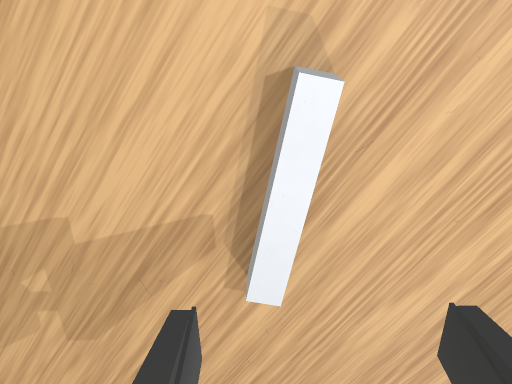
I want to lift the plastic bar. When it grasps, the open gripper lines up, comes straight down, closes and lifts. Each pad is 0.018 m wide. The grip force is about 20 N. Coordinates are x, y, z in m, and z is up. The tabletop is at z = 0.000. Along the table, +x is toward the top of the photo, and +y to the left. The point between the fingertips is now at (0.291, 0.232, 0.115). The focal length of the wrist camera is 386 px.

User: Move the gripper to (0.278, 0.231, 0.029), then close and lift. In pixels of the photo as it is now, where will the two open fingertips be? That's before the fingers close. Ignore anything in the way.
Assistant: (228, 217) and (359, 214)

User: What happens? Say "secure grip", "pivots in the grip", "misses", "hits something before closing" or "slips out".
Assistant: misses

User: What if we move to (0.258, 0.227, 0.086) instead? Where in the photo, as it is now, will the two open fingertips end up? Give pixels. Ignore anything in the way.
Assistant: (230, 341) and (402, 339)

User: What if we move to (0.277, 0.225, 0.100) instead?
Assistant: (233, 331) and (436, 328)

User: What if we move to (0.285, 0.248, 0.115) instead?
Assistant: (142, 350) and (378, 347)
